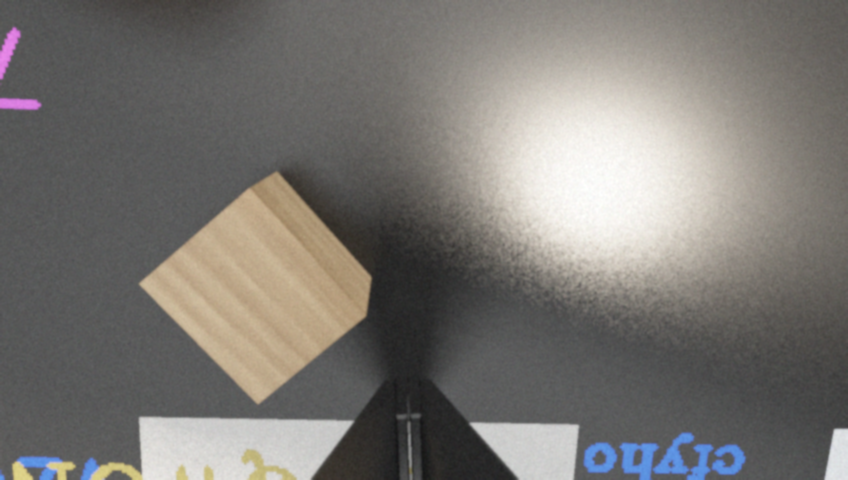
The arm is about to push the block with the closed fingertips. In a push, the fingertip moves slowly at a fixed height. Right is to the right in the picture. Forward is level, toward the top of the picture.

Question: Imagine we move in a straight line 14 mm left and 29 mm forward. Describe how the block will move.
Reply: It slides, and turns counterclockwise by about 30° (seen from above).

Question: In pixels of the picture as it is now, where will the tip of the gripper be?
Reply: (336, 278)

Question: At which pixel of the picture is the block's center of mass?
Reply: (268, 280)

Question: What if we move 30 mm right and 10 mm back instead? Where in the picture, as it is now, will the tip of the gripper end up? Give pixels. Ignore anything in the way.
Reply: (545, 446)

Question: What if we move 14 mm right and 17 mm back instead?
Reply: (473, 477)
